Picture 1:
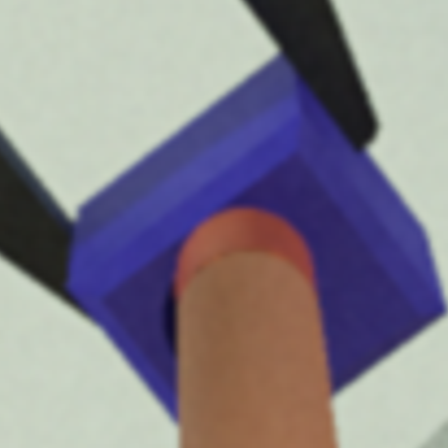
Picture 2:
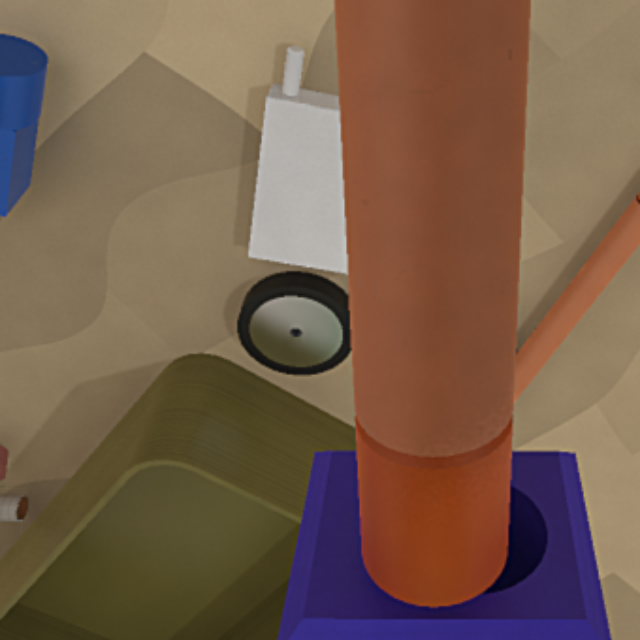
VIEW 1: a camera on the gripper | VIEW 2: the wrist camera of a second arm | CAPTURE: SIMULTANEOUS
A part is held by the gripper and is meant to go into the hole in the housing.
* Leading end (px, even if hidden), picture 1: [244, 272]
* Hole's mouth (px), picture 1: [234, 317]
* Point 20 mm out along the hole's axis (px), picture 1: [239, 391]
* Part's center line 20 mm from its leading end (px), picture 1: [250, 343]
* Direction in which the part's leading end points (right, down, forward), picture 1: [-0.01, -0.44, 0.90]
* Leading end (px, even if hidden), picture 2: [434, 553]
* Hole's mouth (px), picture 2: [472, 530]
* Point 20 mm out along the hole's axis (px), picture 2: [476, 310]
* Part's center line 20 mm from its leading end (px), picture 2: [434, 327]
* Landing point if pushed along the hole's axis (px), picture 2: [434, 557]
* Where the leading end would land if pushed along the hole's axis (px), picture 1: [244, 271]

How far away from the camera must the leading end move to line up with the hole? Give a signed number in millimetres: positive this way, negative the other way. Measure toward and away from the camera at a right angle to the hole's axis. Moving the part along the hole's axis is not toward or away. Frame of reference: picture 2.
2.5

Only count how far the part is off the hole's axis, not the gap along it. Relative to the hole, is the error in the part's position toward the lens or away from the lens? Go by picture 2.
Toward the lens

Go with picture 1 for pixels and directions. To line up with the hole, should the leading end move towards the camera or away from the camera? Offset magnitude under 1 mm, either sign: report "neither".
Away

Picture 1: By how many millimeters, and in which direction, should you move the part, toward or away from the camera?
3.7 mm away from the camera
